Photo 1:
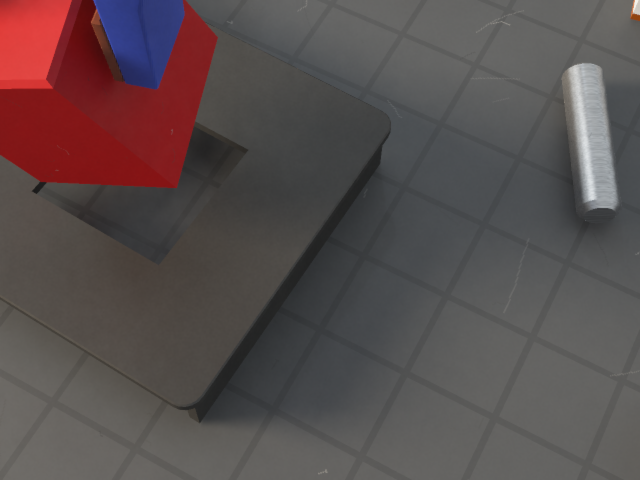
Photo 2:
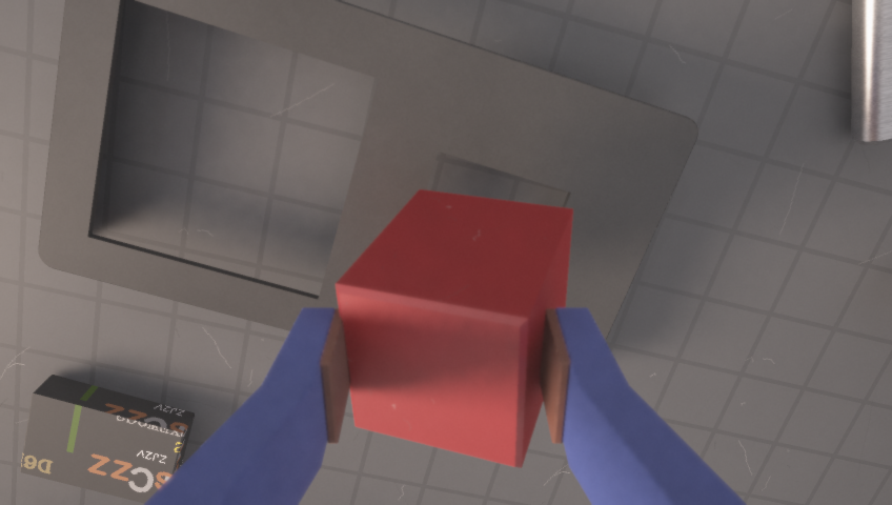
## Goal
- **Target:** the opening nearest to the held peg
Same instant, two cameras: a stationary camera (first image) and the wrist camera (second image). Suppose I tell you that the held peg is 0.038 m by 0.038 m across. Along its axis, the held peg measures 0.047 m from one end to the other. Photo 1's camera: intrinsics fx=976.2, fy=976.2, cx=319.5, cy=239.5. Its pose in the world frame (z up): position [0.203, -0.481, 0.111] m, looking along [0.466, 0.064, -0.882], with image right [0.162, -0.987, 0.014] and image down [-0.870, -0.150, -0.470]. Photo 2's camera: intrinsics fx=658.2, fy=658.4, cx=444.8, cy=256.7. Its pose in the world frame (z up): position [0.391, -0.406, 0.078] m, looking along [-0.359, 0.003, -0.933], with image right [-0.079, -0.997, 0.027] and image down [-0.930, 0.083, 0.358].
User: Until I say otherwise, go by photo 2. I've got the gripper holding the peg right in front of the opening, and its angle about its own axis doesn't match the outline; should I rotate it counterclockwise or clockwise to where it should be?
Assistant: Rotate it 17.8° clockwise.

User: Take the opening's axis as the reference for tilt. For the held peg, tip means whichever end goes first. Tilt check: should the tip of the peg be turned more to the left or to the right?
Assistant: left

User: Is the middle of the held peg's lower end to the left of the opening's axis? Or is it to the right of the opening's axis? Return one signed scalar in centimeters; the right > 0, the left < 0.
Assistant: 0.11

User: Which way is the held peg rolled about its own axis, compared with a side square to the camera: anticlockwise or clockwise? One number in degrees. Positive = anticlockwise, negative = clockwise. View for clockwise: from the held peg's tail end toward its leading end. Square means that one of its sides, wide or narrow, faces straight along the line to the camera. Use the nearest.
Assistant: 23.5

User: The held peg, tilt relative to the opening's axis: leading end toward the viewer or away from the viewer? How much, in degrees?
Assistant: 4.8 deg toward

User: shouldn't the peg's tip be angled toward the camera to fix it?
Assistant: no

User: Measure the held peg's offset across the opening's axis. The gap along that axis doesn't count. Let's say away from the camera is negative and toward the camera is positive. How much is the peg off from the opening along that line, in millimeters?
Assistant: +0.6 mm

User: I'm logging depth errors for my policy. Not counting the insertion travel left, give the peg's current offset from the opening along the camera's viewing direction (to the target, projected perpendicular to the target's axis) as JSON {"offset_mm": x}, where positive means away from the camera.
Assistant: {"offset_mm": -0.6}
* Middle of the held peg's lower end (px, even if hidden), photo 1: (131, 112)
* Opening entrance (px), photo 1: (141, 170)
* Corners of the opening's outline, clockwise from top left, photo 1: (126, 84), (248, 149), (158, 265), (31, 191)
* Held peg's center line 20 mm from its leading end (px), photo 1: (81, 69)
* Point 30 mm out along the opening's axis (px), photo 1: (122, 100)
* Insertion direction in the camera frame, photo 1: [-0.01, 0.47, 0.88]
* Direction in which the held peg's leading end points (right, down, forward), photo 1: [0.38, 0.36, 0.85]
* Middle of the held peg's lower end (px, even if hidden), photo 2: (494, 263)
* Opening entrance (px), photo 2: (482, 236)
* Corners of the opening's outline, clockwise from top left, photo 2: (438, 151), (571, 192), (523, 312), (398, 277)
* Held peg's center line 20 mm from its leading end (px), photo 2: (470, 307)
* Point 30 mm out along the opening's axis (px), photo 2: (492, 275)
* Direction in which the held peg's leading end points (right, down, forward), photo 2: [0.34, -0.49, 0.80]
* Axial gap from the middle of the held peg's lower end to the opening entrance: 2.42 cm
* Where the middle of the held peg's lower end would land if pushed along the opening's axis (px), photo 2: (486, 233)
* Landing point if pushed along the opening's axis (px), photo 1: (146, 168)
